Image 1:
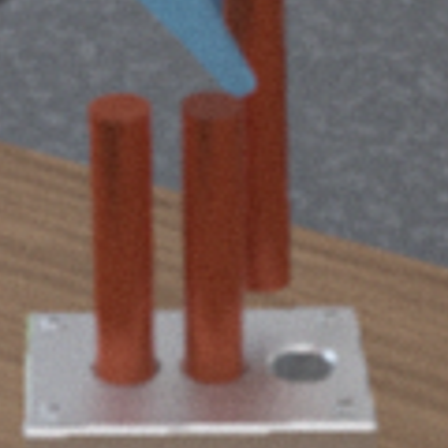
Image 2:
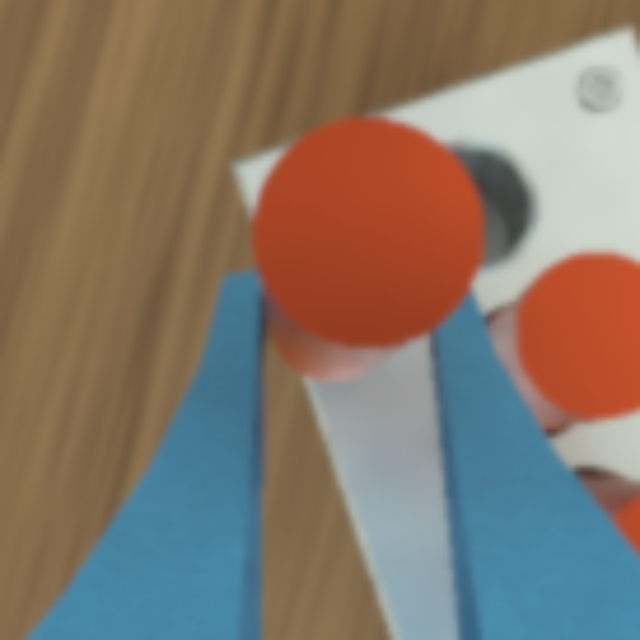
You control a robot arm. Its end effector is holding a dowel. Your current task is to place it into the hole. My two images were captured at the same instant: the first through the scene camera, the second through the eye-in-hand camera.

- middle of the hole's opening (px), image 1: [302, 363]
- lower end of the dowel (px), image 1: [262, 278]
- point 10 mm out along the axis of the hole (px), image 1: [302, 319]
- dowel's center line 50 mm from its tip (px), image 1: [255, 54]
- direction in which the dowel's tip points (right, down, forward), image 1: [0.08, 0.89, 0.44]
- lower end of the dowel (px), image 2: [329, 318]
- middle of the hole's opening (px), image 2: [469, 207]
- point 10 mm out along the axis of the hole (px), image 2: [476, 194]
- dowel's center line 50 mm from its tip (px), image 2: [345, 283]
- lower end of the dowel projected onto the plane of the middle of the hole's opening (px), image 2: [331, 325]
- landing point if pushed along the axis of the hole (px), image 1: [262, 318]

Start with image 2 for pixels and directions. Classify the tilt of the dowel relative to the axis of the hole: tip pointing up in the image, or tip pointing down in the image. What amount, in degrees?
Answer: up, 1°

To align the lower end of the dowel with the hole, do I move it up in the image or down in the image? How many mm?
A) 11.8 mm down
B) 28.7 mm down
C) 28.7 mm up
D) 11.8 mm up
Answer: D

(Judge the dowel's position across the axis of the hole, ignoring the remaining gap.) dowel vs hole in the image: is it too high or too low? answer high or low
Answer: low

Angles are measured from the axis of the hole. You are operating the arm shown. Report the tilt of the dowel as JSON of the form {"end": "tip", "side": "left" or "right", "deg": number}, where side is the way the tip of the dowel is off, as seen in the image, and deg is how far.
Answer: {"end": "tip", "side": "left", "deg": 2}

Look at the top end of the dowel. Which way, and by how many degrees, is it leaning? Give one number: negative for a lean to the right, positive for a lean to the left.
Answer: -2°

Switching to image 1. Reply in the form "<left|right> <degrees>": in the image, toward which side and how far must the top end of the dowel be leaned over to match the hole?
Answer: right 2
